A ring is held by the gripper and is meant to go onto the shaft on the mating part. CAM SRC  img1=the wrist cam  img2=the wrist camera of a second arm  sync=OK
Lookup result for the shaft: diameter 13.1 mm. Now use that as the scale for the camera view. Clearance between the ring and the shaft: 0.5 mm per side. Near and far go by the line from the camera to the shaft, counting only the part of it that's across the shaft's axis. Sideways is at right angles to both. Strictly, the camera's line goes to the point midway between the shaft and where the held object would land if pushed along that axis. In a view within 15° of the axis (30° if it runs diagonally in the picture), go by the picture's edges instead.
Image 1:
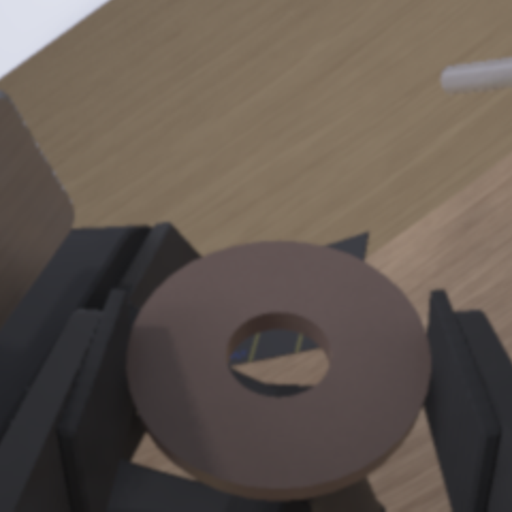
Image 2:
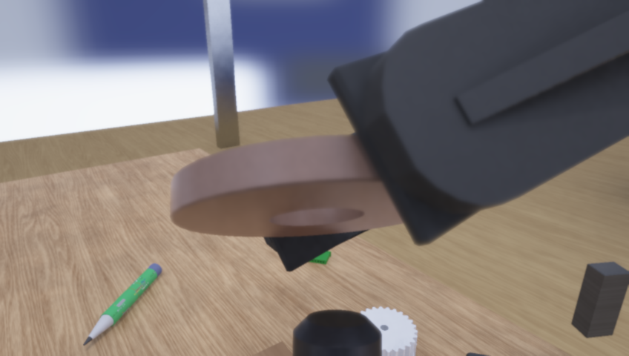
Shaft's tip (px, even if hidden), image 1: [300, 431]
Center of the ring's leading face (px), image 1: [278, 370]
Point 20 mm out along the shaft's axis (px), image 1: [269, 373]
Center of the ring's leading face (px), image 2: [317, 217]
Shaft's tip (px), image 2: [337, 317]
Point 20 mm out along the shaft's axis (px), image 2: [337, 183]
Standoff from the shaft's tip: 15 mm
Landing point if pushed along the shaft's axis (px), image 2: [316, 320]
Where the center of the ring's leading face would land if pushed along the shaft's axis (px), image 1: [300, 412]
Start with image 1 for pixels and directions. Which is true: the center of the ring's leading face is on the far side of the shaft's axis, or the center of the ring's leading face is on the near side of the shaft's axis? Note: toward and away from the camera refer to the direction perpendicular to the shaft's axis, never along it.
Far side
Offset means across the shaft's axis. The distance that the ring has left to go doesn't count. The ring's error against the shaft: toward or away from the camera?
Away
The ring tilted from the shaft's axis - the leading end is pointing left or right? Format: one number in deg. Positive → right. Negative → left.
-12
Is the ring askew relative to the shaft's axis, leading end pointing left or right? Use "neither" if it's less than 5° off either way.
Left
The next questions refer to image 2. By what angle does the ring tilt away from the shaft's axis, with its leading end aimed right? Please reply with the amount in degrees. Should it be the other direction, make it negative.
5
